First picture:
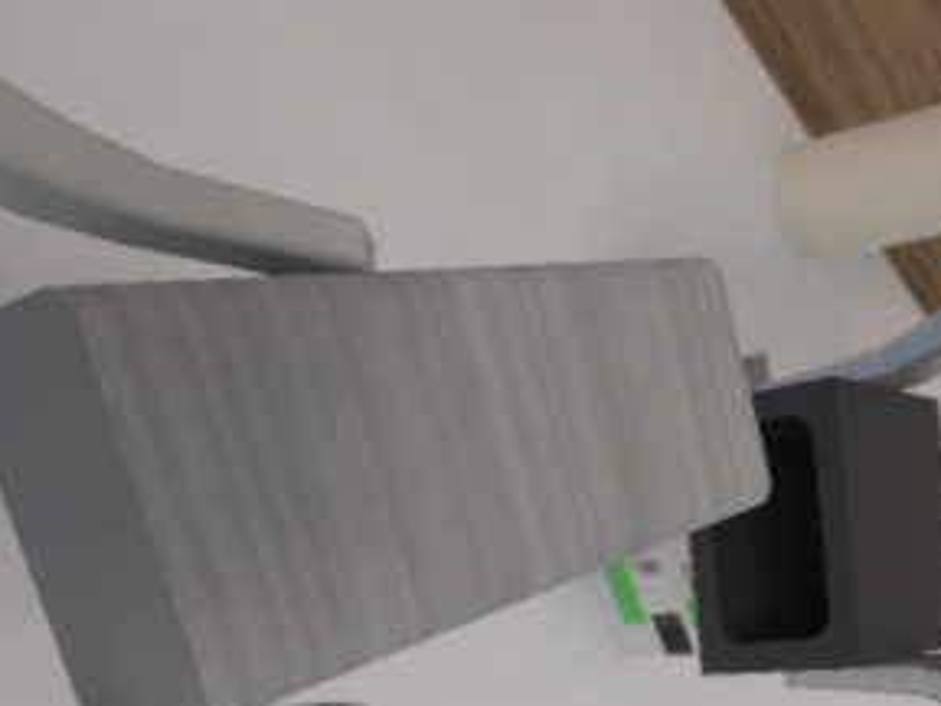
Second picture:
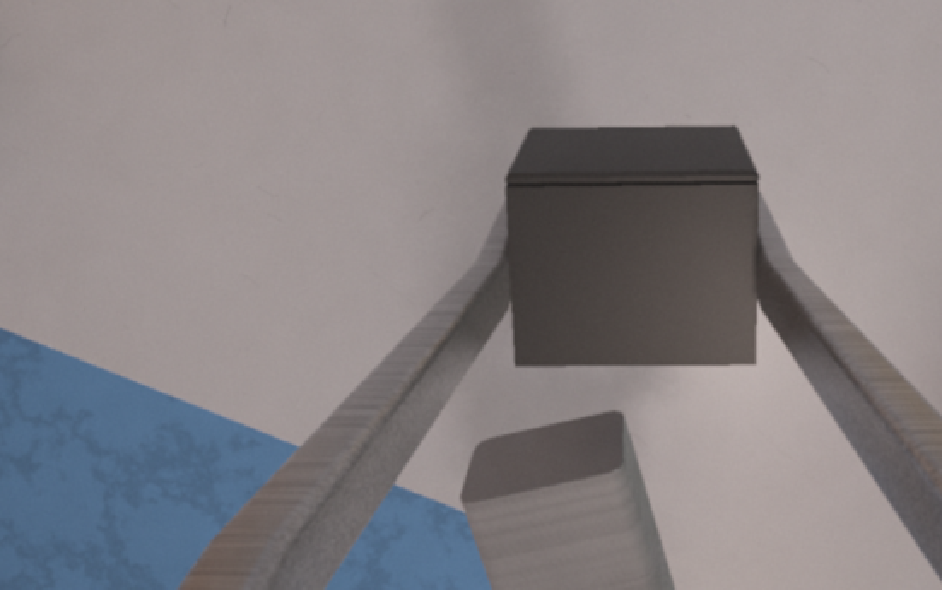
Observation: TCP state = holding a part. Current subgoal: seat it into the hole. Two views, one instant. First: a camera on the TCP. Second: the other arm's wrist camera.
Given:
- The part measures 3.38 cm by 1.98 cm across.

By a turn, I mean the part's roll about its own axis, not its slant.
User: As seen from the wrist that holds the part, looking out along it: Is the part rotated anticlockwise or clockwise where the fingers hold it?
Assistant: anticlockwise
